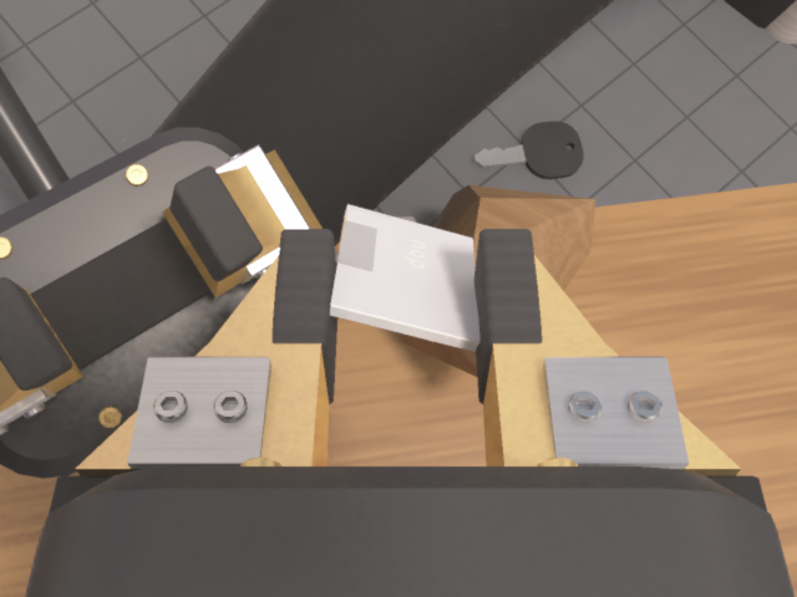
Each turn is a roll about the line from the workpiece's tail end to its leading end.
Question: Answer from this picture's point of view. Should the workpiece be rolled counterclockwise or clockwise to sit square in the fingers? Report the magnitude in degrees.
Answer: counterclockwise, 16°
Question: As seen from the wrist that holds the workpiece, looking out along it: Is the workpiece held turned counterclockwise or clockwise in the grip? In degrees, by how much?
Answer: clockwise, 16°
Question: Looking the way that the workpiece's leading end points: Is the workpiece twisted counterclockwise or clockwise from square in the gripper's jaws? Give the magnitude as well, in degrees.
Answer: clockwise, 16°
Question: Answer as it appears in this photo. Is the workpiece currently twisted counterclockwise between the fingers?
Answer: no
